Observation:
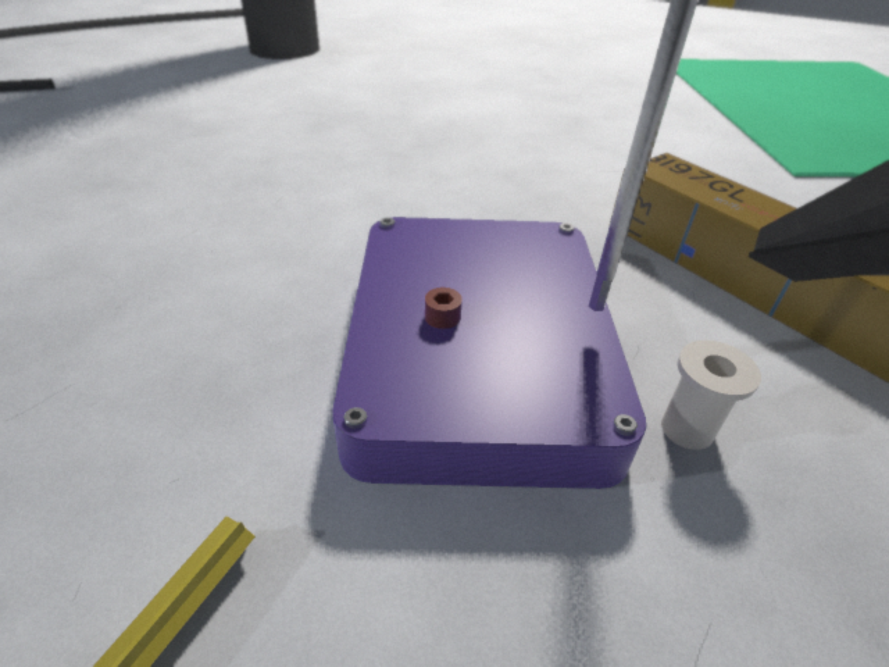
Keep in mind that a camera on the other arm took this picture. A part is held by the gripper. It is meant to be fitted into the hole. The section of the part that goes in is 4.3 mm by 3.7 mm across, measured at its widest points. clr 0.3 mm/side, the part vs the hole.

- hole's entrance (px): (443, 298)
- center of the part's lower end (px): (596, 307)
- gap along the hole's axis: 0.17 cm
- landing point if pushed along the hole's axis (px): (594, 312)
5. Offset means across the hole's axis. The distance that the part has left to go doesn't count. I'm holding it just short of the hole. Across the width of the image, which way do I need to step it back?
To the left.
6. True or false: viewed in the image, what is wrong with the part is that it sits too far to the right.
True
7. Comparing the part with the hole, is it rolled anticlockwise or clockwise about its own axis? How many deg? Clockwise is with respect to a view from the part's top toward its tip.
Unclear from this view: somewhere between 9° clockwise and 22° anticlockwise. A closer look or another angle would help.
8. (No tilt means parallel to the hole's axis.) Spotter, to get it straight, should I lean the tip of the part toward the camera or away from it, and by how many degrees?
Toward the camera, 2°
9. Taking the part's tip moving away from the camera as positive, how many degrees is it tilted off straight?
2°
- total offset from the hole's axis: 3.83 cm
